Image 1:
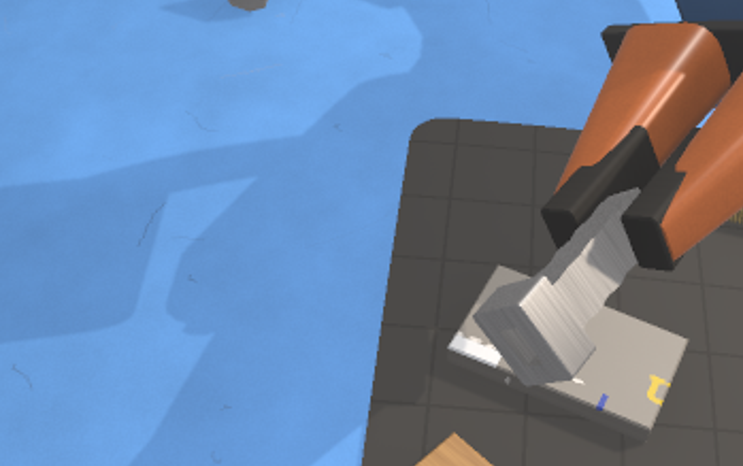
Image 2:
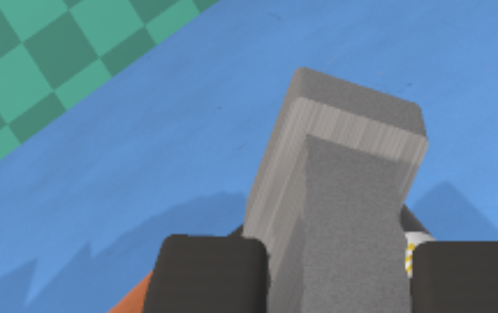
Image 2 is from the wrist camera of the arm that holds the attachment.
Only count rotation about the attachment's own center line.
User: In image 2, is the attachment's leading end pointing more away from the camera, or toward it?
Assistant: away

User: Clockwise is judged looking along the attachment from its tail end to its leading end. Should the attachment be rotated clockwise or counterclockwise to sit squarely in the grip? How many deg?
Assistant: counterclockwise, 19 degrees
